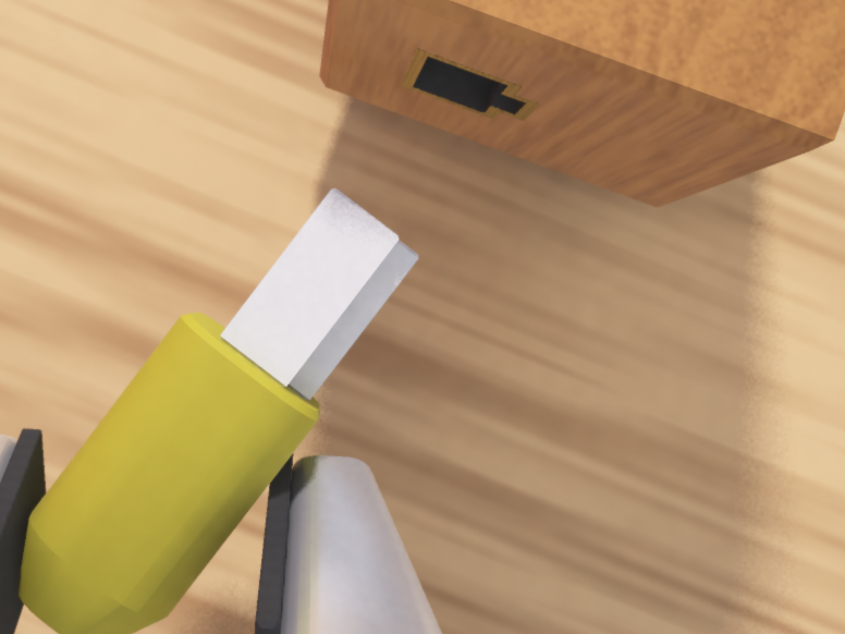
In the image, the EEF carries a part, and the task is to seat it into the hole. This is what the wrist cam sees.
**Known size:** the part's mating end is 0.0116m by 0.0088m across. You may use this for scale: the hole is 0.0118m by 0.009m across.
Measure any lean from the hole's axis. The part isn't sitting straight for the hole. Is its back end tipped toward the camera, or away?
Away

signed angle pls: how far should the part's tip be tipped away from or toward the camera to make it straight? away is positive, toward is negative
+3°

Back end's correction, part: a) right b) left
a

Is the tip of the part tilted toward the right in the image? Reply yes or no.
yes

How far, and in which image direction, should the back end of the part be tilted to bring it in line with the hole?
18° to the right

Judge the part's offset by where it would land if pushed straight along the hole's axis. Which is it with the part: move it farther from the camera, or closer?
Move it farther from the camera, 1.2 mm.

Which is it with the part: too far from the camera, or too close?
Too close to the camera, 1.2 mm.

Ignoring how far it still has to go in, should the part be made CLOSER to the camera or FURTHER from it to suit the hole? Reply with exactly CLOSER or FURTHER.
FURTHER

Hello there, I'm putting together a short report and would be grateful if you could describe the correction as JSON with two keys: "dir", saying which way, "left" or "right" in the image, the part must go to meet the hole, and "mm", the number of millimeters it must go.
{"dir": "right", "mm": 3.5}
